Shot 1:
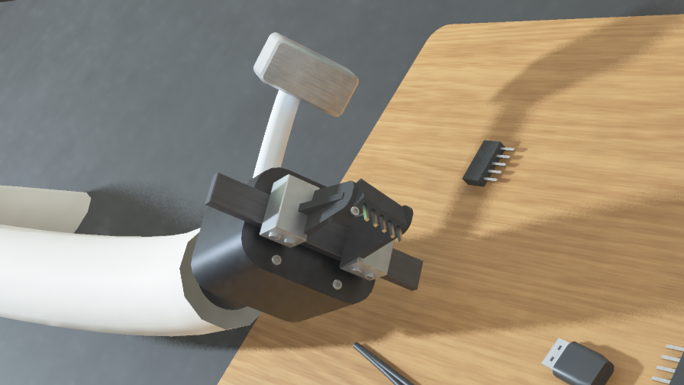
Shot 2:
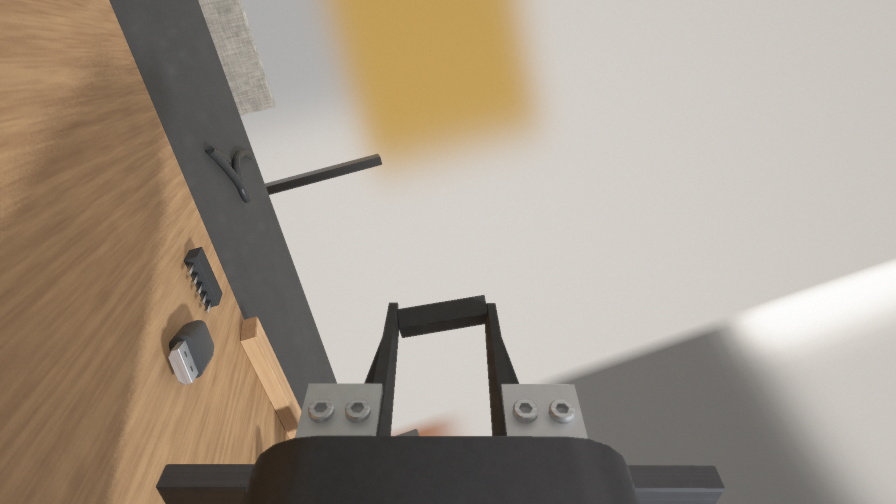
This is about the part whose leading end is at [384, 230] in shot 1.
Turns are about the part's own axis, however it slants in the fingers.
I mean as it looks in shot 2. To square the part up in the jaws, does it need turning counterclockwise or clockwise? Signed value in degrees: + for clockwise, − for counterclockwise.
10
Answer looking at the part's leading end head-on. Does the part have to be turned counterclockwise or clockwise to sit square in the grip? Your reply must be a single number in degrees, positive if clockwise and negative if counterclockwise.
-10
